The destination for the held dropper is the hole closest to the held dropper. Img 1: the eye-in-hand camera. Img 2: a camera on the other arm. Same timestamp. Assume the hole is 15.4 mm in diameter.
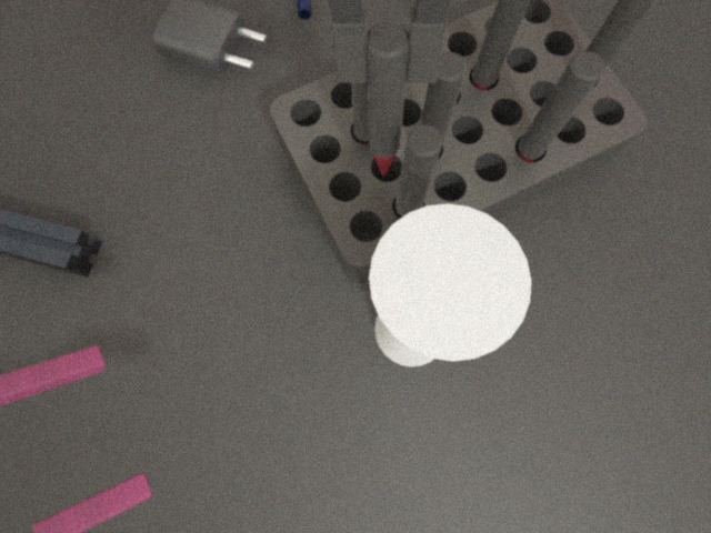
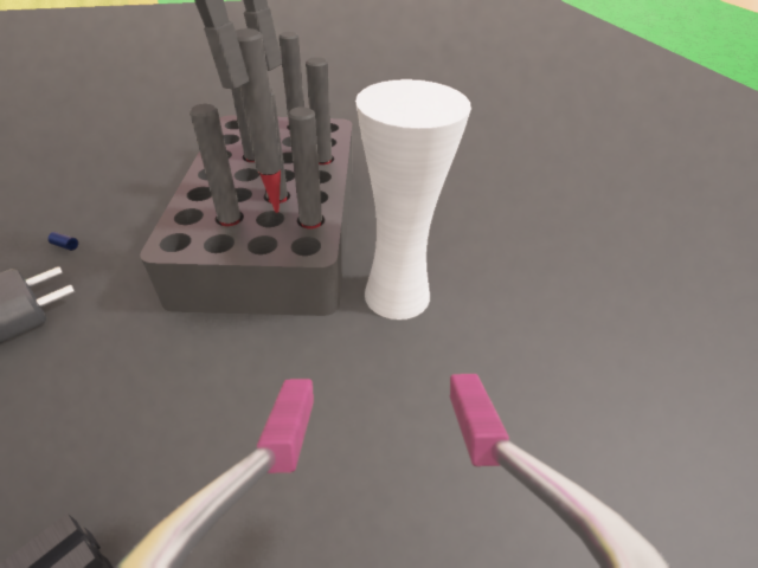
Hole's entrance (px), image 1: (386, 167)
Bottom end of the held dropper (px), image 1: (383, 172)
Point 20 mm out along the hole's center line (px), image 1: (389, 146)
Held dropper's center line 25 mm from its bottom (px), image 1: (384, 145)
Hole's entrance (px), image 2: (270, 219)
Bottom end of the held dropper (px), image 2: (276, 211)
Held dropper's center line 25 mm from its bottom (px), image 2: (269, 169)
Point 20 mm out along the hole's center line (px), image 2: (265, 187)
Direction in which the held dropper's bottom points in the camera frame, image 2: [-0.02, 0.69, 0.72]
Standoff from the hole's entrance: 9 mm
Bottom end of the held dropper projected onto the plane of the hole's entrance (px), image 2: (279, 224)
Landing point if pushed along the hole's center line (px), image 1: (383, 181)
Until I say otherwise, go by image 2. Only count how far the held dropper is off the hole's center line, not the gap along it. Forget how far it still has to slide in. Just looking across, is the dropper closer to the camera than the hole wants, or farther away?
closer
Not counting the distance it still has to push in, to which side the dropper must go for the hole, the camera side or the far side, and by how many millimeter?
To the far side, 6 mm.
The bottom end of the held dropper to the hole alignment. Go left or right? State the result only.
Left
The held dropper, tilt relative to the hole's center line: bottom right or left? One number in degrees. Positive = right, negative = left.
1
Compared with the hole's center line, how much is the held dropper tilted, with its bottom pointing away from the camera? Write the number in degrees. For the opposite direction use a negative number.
1
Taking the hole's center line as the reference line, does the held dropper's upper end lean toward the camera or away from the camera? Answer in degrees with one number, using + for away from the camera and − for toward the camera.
-1
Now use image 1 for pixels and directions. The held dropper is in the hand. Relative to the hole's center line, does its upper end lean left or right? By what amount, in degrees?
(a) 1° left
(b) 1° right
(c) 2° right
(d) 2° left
d
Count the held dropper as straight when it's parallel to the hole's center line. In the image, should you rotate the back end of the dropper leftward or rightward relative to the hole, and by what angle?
Rightward, 2°
